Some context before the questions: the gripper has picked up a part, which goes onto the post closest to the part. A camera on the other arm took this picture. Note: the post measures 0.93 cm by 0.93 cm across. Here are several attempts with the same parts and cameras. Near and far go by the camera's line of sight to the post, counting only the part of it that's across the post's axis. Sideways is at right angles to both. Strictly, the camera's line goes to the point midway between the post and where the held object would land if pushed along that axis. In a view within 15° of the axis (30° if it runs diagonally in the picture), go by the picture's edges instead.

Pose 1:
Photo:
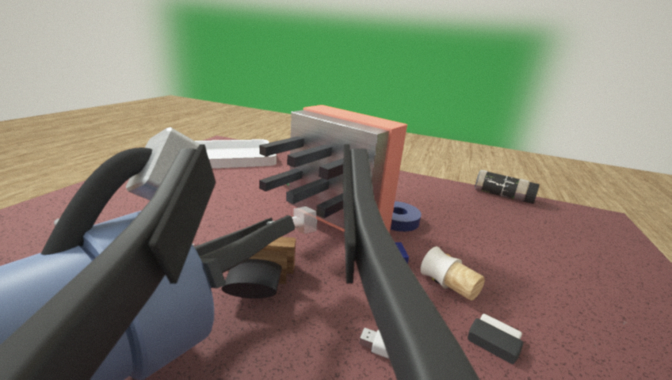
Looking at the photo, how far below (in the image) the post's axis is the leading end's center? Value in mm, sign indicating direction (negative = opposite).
1.7
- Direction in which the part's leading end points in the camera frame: [0.84, -0.14, 0.53]
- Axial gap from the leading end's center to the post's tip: 12.3 mm

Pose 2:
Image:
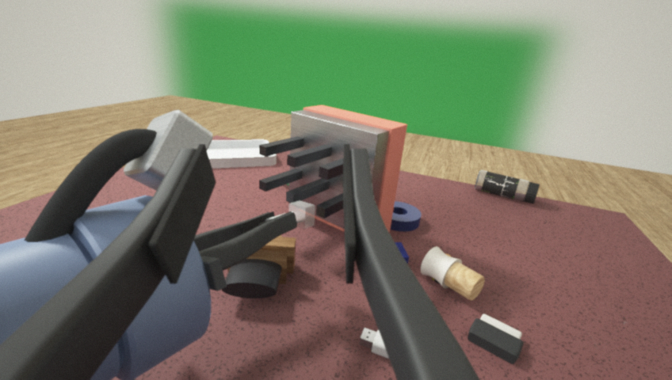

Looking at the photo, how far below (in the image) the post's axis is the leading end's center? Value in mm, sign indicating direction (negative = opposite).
-4.2
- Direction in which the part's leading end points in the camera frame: [0.61, -0.16, 0.78]
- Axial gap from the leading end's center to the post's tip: 17.7 mm

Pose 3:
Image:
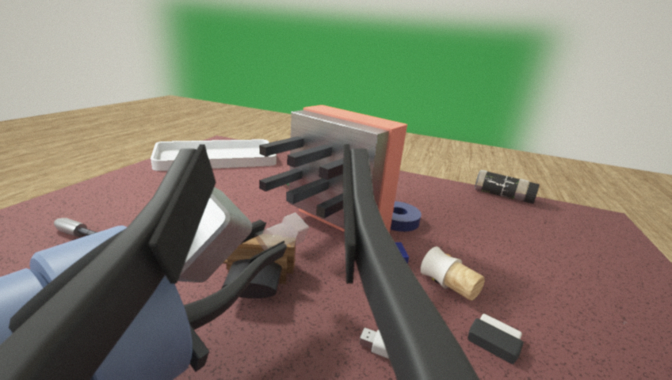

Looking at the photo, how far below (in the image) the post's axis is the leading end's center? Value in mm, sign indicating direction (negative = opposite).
3.4
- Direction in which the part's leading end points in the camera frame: [0.69, -0.24, 0.69]
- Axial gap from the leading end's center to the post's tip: 30.7 mm

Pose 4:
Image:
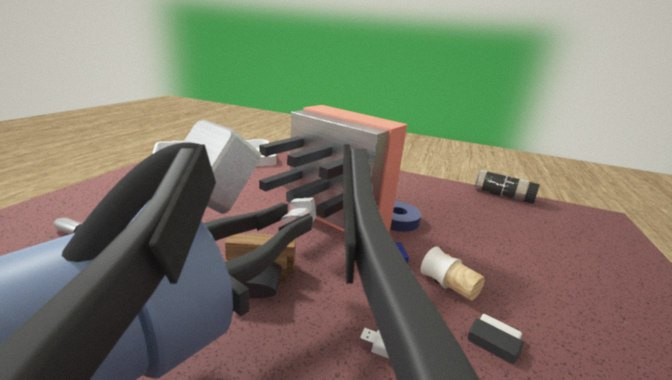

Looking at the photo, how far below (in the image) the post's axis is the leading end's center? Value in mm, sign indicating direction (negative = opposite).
-7.9
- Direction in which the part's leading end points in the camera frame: [0.17, -0.16, 0.97]
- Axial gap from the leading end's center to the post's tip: 13.1 mm

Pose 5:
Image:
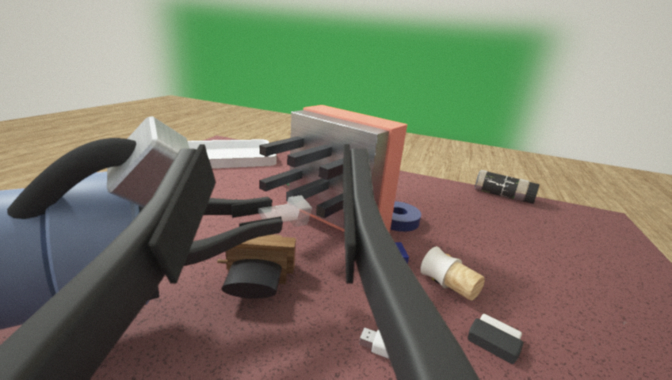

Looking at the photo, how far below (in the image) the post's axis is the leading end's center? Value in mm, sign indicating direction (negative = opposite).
-7.0
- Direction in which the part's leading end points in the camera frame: [0.79, -0.09, 0.61]
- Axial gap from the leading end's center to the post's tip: 21.0 mm

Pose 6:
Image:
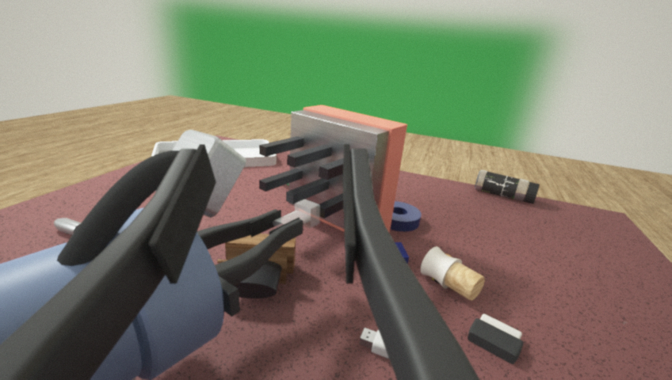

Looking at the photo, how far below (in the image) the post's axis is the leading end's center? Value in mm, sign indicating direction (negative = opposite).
-3.6
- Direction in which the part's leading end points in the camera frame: [0.62, -0.26, 0.74]
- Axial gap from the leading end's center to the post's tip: 9.5 mm

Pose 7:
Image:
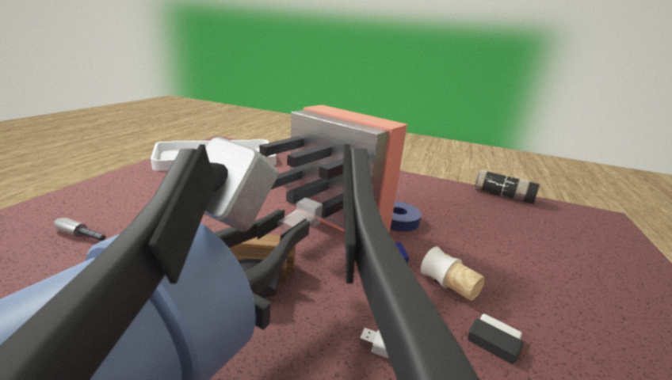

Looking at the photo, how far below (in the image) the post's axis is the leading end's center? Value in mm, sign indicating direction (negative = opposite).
-4.2
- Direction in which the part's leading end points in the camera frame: [0.50, -0.31, 0.81]
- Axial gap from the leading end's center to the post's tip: 10.0 mm

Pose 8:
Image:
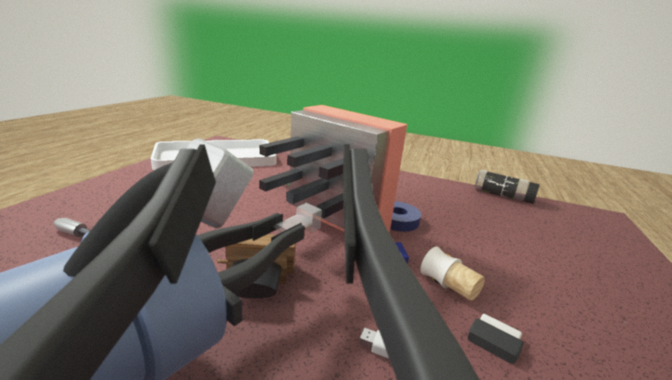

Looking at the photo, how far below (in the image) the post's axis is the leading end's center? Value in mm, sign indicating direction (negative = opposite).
0.0
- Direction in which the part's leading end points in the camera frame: [0.62, -0.26, 0.74]
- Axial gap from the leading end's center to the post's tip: 9.1 mm
